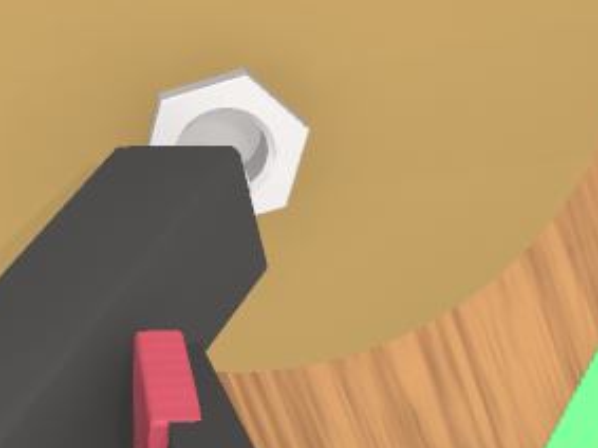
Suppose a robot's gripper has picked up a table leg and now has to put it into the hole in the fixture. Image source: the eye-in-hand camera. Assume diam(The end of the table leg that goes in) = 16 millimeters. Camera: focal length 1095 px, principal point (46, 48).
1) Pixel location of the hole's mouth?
(224, 155)
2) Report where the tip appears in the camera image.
(212, 180)
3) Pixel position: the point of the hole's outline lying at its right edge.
(267, 143)
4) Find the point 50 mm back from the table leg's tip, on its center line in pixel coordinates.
(82, 338)
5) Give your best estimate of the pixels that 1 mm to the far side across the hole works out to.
4.6
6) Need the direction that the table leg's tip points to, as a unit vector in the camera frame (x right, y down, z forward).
[0.51, -0.39, 0.77]
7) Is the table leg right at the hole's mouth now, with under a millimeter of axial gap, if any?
No
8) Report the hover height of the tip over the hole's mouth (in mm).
12.0 mm
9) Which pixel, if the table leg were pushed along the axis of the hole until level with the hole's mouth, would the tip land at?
(205, 153)
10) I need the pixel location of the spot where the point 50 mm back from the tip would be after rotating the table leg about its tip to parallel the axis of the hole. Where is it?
(252, 331)
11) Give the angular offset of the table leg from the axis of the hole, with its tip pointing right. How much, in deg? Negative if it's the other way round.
30
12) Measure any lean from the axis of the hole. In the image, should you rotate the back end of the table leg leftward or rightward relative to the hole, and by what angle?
Rightward, 30°
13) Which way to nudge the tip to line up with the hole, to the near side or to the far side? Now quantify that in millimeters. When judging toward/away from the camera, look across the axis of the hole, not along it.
Far side, 1.4 mm
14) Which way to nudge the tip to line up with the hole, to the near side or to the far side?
Far side
